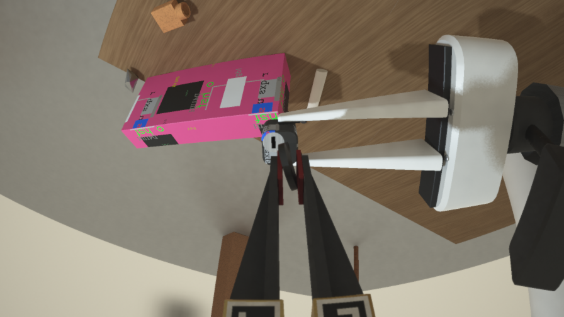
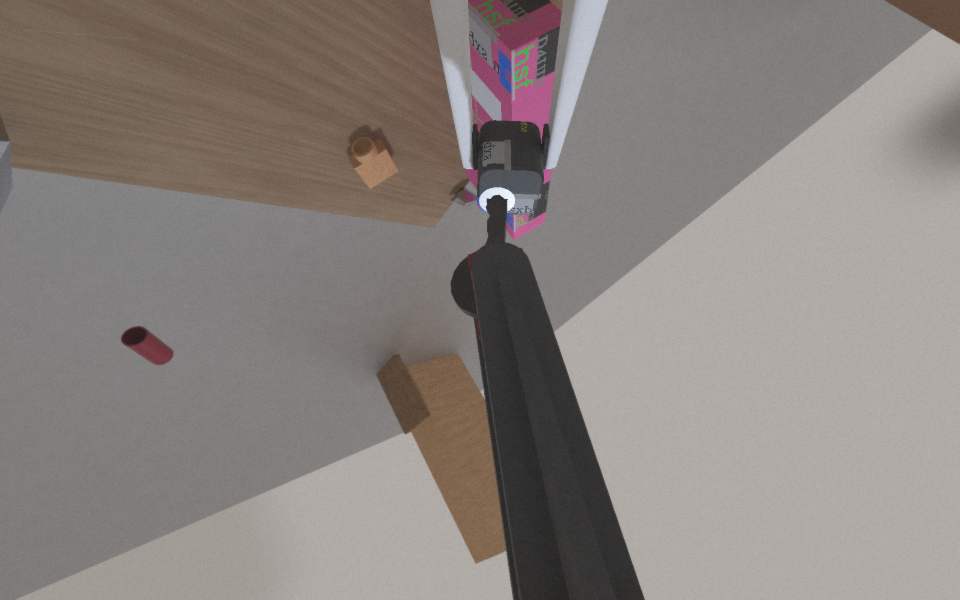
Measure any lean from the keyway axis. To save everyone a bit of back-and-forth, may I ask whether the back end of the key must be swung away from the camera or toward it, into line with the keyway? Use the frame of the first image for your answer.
Away

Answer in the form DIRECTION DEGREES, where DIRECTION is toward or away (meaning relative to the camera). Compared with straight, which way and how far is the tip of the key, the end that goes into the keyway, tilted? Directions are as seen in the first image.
away 3

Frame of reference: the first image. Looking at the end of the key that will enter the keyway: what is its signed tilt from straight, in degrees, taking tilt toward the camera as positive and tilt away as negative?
-3°

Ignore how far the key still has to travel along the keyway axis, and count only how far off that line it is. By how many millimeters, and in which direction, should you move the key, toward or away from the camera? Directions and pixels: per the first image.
0.8 mm away from the camera

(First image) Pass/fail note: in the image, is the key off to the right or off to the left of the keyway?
Off to the right

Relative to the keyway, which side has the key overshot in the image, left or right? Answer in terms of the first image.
Right

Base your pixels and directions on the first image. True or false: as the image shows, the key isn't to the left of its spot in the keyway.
True

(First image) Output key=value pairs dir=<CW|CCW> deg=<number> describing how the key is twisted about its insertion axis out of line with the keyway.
dir=CCW deg=16

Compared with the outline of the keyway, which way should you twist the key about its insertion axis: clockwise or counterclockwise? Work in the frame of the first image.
Twist it clockwise.

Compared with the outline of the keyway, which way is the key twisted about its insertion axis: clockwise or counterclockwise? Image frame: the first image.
It's twisted counterclockwise.

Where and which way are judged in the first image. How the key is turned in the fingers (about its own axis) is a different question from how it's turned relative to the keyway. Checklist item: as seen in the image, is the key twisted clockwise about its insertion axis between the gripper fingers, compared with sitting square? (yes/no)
No

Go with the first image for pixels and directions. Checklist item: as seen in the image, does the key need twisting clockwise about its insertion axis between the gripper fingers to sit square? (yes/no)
Yes
